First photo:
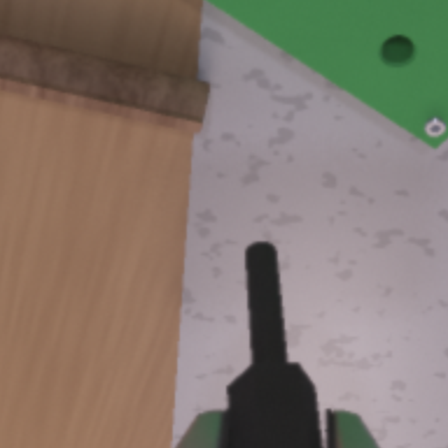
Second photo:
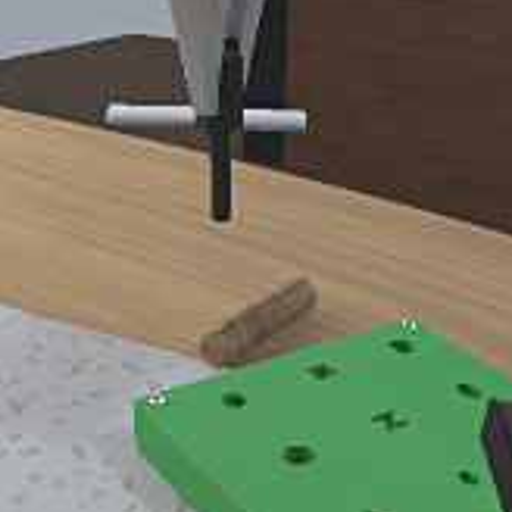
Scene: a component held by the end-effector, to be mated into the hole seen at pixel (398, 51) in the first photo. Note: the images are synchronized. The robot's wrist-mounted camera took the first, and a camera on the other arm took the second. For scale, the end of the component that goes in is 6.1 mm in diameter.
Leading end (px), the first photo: (260, 249)
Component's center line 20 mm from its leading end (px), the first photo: (267, 335)
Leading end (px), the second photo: (221, 219)
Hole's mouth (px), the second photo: (234, 399)
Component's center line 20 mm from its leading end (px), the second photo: (220, 158)
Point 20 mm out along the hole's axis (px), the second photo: (235, 340)
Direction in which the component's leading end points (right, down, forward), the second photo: [0.02, 0.82, 0.57]
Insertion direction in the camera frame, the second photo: [-0.01, 0.86, 0.50]
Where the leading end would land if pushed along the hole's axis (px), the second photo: (219, 347)
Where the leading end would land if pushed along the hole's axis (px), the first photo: (267, 108)
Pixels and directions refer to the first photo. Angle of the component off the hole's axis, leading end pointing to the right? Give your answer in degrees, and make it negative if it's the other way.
-5
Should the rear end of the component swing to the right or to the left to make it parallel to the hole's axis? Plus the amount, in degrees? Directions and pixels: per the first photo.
5° left
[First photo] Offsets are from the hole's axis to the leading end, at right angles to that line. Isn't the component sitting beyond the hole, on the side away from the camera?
Yes
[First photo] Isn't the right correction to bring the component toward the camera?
Yes
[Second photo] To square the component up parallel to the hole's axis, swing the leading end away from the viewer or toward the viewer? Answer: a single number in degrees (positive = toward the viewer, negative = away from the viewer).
5
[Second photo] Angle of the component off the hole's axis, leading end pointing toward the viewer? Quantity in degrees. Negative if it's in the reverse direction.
-5
